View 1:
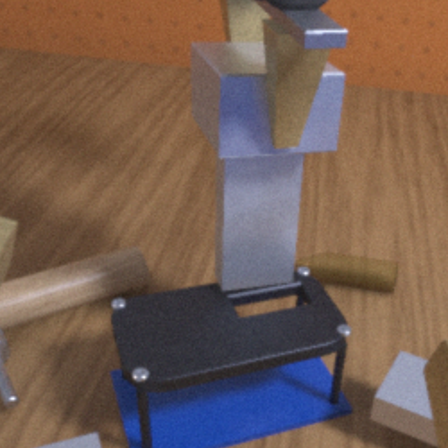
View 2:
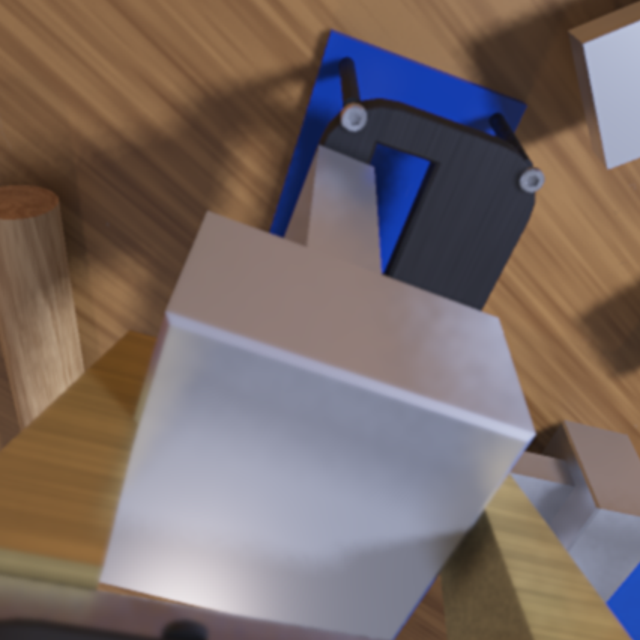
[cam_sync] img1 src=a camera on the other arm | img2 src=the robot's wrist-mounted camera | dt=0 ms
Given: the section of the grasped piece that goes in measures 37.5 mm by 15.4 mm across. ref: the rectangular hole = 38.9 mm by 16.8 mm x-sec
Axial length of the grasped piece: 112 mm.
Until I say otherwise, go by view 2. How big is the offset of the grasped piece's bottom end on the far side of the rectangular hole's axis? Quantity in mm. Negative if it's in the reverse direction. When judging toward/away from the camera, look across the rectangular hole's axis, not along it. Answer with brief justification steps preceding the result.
View 2: tip at (321, 219), rectangular hole at (381, 220)
View 1: tip at (253, 278), rectangular hole at (271, 299)
Let g be the gap along the axis, d the offset away from view 2's camera, and s the offset to the right in view 2
s ≈ -16.5 mm
In view 2 it looks -3.0 mm out along the axis: 0.43 g + 0.9 d + 0.08 s = -3.0
In view 1 it looks 10.0 mm out along the axis: 0.79 g - 0.44 d - 0.42 s = 10.0
Solving: g = 2.2 mm, d = -2.9 mm
=> -2.9
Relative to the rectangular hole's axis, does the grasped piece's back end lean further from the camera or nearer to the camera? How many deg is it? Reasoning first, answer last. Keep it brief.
If it were straight, the grasped piece would be seen about 25° from end-on
It's seen about 23° from end-on
Its back end leans 25 - 23 = 2° nearer to the camera, so its tip points further from the camera
=> Nearer, 2 degrees
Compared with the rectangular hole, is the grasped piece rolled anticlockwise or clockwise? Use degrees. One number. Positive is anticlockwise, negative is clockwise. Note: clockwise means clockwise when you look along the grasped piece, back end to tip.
-3
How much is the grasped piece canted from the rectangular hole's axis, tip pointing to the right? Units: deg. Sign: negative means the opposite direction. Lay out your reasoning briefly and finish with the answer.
Tip at (321, 219)
50 mm back along its center line: (313, 309)
If it were straight, that would be at (323, 318)
The difference has a component of 8.5 px to the left
At about 4.57 px/mm, that's 8.5 / 4.57 = 1.9 mm
Its back end leans asin(1.9 / 50) = 2° that way, so its tip points to the right
=> 2
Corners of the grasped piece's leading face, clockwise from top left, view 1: (214, 275), (283, 267), (292, 282), (222, 291)
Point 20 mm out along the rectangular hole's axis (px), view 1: (273, 266)
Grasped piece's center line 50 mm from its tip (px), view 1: (258, 190)
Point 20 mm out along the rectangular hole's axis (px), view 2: (387, 254)
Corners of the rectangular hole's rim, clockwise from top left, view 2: (377, 145), (436, 165), (384, 286), (330, 270)
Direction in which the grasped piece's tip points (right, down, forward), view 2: [-0.02, -0.57, 0.82]
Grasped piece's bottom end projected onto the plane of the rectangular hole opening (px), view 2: (321, 215)
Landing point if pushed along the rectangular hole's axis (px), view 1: (253, 282)
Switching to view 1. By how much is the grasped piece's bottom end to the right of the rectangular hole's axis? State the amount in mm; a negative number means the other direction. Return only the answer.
-9.7
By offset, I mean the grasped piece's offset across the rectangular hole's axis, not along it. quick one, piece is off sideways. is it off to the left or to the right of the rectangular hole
to the left
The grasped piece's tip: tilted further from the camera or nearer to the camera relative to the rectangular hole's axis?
Nearer
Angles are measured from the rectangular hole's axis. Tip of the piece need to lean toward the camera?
No
